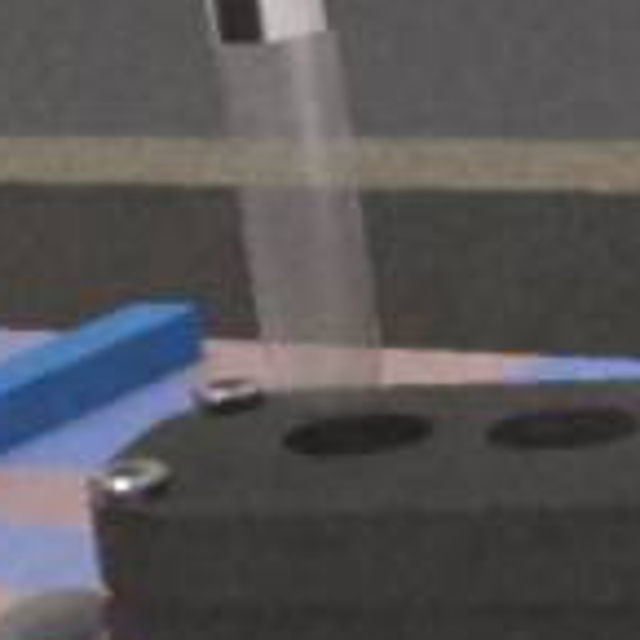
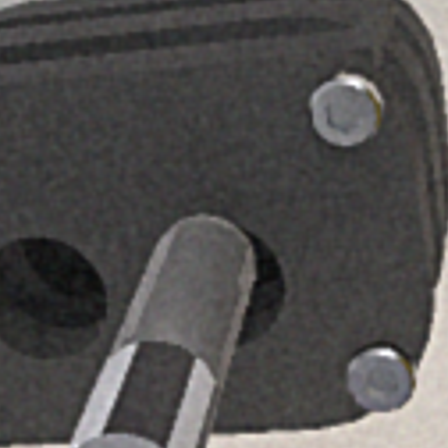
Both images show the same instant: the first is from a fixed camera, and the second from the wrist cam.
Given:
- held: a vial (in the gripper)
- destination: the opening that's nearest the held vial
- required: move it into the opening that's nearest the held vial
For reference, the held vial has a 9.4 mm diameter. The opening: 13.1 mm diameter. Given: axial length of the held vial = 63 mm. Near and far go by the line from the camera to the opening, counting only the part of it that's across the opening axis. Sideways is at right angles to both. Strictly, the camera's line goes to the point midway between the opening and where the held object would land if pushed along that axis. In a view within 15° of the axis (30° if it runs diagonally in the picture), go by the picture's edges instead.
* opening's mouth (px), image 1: [358, 434]
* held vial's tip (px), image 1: [332, 416]
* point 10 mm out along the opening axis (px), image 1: [345, 318]
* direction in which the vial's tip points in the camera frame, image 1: [0.14, 0.96, 0.24]
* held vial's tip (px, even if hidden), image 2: [210, 248]
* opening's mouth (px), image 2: [217, 286]
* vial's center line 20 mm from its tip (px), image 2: [179, 335]
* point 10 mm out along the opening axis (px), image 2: [198, 327]
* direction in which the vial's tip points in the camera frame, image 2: [0.15, -0.33, 0.93]
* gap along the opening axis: 3 mm
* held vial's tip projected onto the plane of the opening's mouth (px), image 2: [215, 237]
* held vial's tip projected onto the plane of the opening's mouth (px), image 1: [336, 450]

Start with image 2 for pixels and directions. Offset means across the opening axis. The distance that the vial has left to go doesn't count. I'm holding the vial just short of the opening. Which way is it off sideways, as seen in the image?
Left.

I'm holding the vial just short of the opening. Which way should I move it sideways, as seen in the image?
Right.

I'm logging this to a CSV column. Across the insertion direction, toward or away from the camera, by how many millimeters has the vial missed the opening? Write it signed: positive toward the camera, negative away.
4

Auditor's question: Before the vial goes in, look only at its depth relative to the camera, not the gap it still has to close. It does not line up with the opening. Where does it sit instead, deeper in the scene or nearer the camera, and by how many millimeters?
Nearer the camera, 4 mm

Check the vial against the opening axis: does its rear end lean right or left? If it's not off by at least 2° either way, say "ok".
right

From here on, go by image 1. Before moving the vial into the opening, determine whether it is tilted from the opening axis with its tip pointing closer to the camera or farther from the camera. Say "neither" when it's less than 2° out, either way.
neither
